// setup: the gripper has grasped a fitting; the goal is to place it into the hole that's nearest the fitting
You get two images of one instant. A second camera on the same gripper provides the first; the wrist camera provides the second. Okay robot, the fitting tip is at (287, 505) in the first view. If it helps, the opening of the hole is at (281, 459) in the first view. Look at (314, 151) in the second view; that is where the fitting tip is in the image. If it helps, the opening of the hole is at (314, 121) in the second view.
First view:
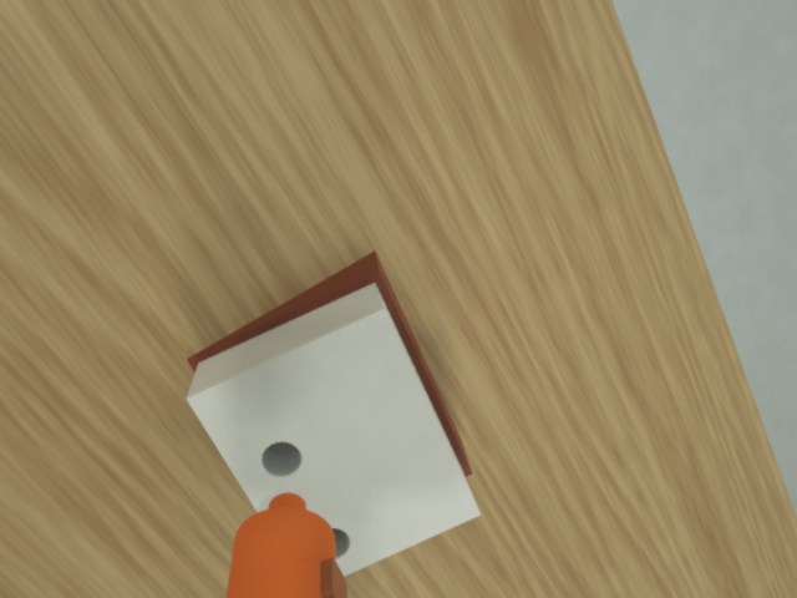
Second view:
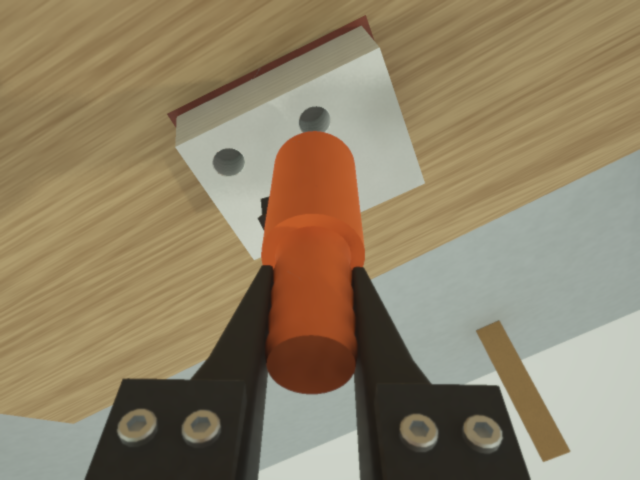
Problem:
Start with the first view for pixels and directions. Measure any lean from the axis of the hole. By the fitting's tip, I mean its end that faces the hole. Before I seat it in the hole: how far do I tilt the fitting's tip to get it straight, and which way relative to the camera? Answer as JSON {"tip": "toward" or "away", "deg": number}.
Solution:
{"tip": "away", "deg": 11.1}
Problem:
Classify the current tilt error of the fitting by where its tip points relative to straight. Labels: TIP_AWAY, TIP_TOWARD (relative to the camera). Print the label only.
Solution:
TIP_TOWARD
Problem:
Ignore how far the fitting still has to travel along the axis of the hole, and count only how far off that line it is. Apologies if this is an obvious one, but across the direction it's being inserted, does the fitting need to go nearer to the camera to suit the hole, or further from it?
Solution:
nearer
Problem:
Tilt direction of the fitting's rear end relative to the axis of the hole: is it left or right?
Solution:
left
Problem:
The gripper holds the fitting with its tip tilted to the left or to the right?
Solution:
The tip is tilted to the right.
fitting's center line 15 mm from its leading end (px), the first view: (284, 557)
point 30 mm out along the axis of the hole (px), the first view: (278, 534)
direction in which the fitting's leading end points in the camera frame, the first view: [-0.09, -0.49, 0.87]
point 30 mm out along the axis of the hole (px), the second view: (334, 169)
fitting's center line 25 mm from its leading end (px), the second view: (314, 194)
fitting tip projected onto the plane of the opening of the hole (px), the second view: (306, 127)
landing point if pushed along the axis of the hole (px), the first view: (288, 468)
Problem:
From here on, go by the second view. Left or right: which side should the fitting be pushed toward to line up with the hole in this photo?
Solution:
right
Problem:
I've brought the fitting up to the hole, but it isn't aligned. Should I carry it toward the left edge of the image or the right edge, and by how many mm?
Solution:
The right edge, 3.3 mm
